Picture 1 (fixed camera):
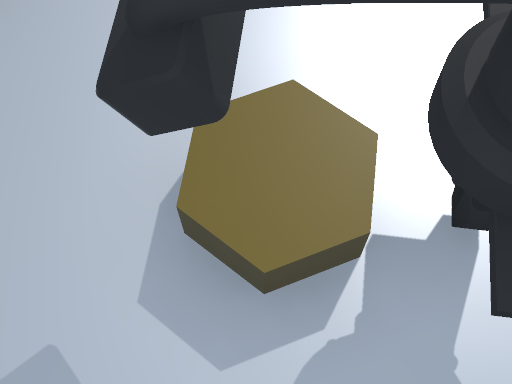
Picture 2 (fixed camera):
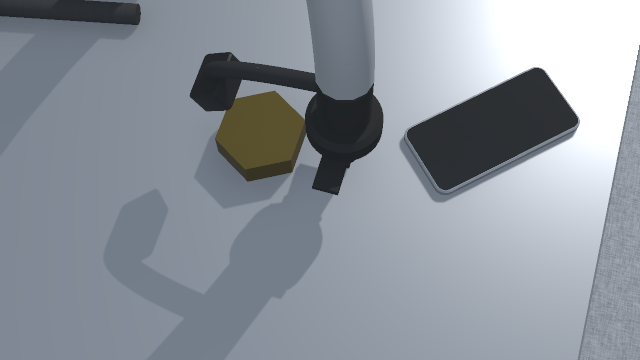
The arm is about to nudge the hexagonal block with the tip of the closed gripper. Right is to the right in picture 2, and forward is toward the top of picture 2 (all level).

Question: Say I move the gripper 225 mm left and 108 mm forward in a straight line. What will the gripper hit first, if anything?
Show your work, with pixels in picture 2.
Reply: Path of the gripper's tip: (343, 160) to (99, 56)
Height above the table: 5 mm to 5 mm
After 33 mm, a finger hits the hexagonal block at (304, 121).
Answer: The hexagonal block
